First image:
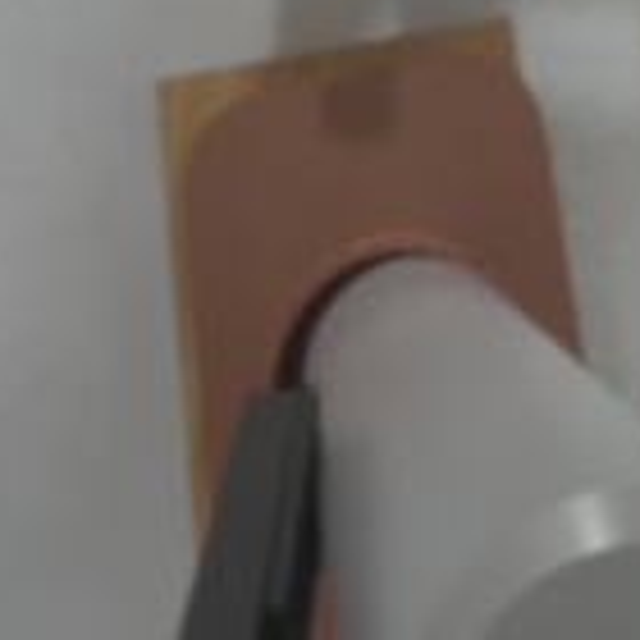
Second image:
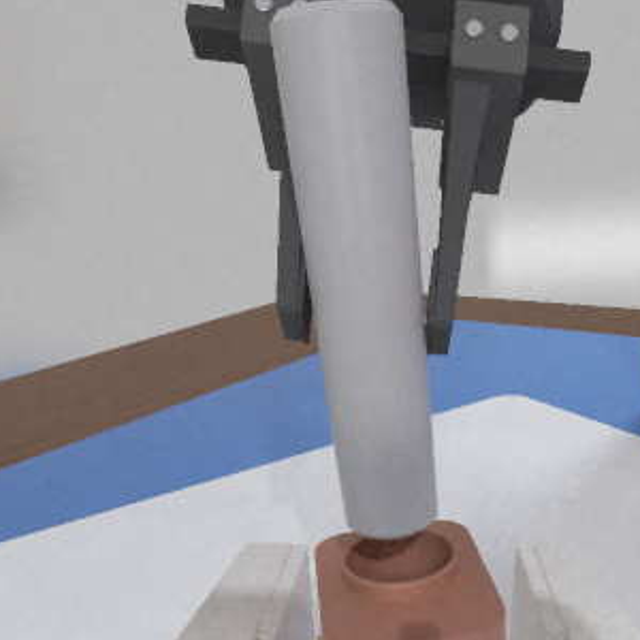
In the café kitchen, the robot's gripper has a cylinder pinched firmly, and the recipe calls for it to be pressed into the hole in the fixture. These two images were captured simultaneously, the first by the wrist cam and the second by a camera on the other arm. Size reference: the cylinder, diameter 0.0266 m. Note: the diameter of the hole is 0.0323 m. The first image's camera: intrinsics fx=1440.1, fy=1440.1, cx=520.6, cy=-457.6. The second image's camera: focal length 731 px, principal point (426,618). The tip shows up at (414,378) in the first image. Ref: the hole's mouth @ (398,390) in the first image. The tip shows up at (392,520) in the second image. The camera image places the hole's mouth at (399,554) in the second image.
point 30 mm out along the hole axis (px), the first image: (423,444)
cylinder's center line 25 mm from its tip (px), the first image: (438,423)
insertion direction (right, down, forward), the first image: [-0.17, 0.35, 0.92]
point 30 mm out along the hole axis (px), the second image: (389,459)
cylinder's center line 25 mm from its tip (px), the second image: (382,436)
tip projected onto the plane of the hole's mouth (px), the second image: (396,560)
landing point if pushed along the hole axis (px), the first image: (404,359)

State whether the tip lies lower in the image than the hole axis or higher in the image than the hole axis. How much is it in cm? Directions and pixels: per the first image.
higher, 0.35 cm

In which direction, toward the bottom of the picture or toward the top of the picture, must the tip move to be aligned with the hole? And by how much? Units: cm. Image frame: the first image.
down, 0.35 cm

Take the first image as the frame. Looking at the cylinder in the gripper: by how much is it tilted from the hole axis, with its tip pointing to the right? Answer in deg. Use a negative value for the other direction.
0
